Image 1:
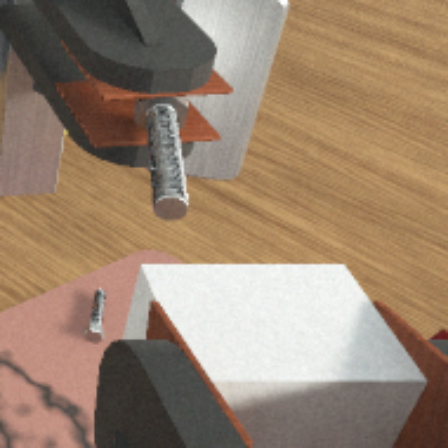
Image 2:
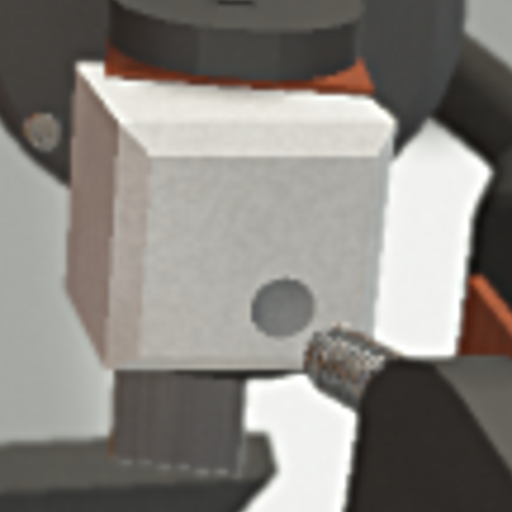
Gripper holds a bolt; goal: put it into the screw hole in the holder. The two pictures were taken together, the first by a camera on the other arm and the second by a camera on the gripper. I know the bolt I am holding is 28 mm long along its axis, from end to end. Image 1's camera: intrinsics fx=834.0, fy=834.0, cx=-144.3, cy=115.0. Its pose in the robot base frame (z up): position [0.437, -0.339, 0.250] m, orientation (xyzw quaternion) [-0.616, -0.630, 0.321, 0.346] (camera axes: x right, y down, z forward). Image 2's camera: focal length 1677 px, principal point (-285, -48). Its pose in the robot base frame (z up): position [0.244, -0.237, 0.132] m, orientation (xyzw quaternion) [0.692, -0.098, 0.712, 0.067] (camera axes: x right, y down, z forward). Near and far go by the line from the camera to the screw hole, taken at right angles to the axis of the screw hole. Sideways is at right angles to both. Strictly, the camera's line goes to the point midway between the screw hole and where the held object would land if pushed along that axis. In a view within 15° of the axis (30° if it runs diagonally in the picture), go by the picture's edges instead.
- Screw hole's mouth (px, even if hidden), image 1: (178, 307)
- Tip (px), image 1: (170, 209)
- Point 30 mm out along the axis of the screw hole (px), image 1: (111, 156)
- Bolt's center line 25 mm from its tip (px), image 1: (160, 110)
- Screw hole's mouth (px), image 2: (282, 308)
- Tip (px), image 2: (337, 360)
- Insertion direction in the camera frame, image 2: [-0.01, -0.23, 0.97]
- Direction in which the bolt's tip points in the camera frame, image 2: [-0.07, 0.00, 1.00]
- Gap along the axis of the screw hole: 24.9 mm
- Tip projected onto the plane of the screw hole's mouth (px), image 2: (221, 214)
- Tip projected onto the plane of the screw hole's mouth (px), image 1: (237, 340)
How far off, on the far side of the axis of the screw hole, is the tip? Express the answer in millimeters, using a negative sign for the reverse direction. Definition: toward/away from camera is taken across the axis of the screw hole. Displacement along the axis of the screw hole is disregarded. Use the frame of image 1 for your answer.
8.8
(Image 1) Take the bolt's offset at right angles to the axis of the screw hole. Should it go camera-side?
Yes.
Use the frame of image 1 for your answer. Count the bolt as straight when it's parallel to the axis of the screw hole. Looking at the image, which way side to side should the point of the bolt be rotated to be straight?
Right
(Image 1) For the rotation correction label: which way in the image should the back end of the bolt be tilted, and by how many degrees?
Left, 13°
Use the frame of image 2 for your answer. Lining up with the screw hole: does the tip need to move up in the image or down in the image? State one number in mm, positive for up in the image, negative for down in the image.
-8.2
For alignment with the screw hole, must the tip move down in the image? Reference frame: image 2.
Yes
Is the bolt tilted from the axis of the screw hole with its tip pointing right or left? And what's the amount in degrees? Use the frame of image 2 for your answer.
Left, 4°
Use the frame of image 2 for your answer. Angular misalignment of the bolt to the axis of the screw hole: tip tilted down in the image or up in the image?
Down
